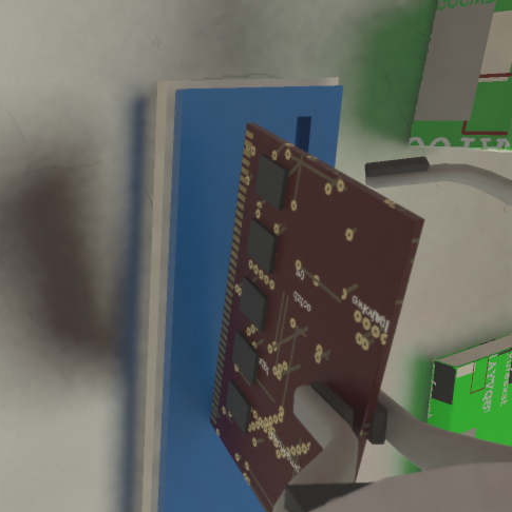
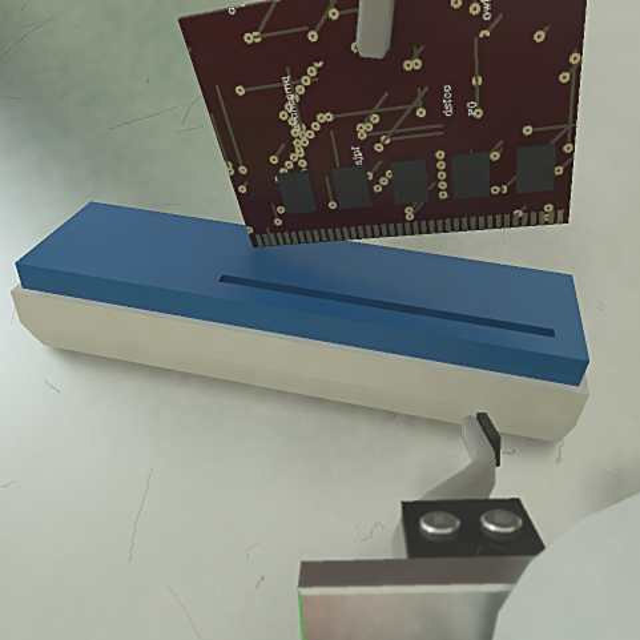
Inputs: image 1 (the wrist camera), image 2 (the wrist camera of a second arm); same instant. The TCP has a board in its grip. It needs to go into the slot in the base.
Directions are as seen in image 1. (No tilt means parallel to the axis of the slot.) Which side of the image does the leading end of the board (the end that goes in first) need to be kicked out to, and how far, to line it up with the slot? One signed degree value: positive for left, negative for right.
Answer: -7°

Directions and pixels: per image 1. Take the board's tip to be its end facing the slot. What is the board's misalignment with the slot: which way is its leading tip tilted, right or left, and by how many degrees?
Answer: Left, 7 degrees

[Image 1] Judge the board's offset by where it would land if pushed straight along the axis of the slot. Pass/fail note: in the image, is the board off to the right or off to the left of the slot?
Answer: Off to the left

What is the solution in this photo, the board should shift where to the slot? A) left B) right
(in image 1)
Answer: B

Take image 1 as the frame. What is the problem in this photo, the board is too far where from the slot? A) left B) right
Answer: A

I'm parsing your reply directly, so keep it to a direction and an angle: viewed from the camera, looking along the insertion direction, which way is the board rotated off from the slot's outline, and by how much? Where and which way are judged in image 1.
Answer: counterclockwise 2°

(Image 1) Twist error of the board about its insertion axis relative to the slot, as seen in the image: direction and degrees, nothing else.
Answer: counterclockwise 2°

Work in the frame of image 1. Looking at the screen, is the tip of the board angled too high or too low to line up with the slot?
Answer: Too high

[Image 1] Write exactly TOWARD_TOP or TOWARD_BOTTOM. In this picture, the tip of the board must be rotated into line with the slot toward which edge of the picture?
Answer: TOWARD_BOTTOM

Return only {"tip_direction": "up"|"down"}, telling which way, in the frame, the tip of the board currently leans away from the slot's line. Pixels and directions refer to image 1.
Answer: {"tip_direction": "up"}

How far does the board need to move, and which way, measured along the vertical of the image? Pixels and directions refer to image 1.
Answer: 1 mm toward the bottom
